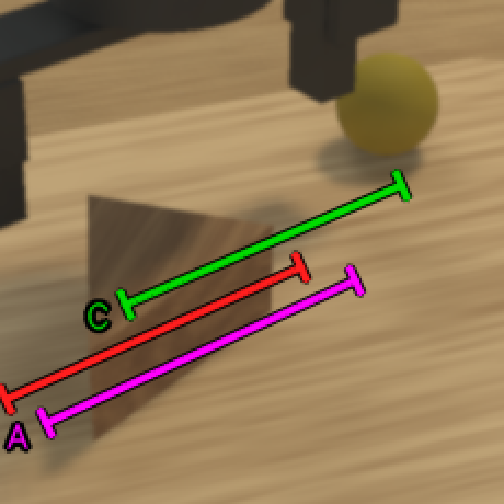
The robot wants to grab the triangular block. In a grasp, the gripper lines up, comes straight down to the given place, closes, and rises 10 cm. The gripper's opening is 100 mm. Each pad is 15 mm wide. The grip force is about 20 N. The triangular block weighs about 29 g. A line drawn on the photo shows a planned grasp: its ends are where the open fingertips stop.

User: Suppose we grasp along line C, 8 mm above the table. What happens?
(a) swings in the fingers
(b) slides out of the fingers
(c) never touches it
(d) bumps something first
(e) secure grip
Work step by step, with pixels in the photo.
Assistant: Open fingertips: (125, 304) and (401, 185)
Way in: a finger hits the triangular block at (87, 240).
Answer: d
